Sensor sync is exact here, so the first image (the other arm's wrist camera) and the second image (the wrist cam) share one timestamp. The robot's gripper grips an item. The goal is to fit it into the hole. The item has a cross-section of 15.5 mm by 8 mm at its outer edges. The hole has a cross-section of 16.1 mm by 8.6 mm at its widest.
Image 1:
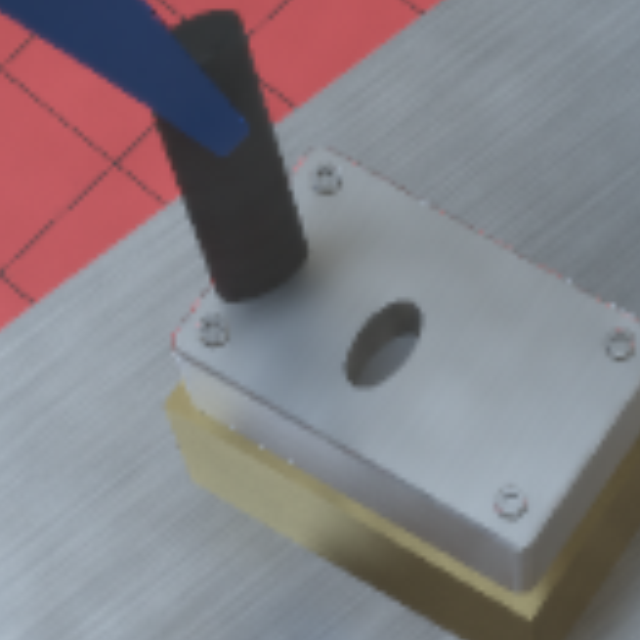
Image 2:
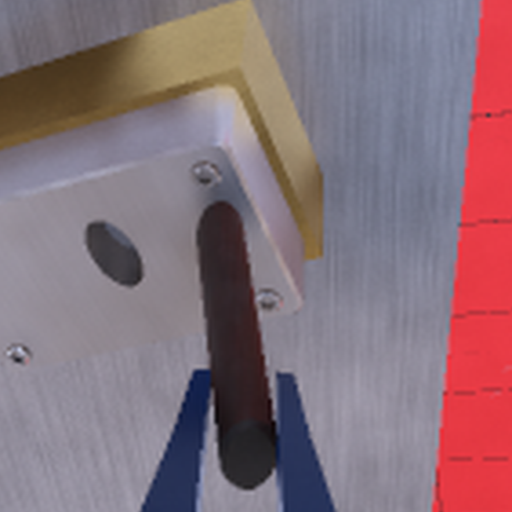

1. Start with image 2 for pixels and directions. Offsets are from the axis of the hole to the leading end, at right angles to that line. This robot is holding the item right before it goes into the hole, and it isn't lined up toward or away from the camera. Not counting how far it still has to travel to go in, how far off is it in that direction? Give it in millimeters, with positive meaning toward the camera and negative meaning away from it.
+11.4 mm
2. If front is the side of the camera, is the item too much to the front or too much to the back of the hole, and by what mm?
Too much to the front, 11.4 mm.
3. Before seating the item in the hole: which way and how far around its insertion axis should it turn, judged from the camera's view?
counterclockwise 22°
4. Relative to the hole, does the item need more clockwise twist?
No.
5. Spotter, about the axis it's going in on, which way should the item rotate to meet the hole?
Counterclockwise
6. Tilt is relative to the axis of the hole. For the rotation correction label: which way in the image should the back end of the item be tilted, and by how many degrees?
Left, 10°
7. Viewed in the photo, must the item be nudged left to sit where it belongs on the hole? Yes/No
Yes
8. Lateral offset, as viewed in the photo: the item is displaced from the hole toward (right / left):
Right
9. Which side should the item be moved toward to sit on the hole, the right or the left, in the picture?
left
